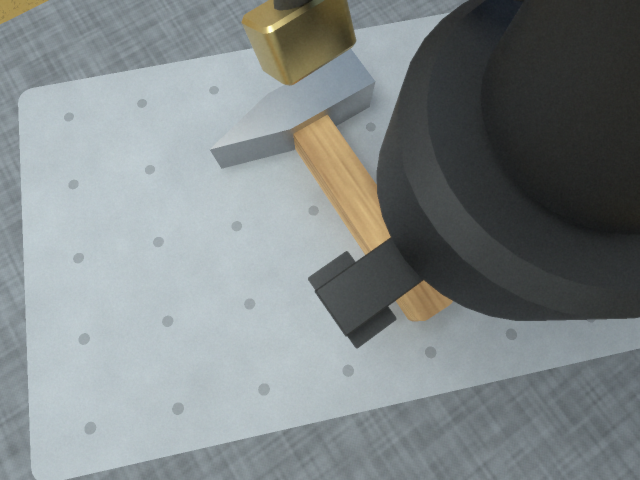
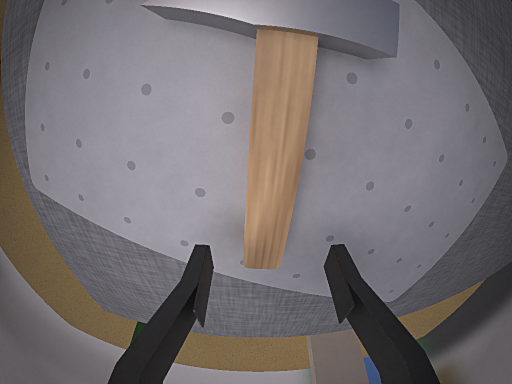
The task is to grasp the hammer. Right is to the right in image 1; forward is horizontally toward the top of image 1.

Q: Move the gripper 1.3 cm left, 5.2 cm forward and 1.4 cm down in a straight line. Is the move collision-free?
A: Yes
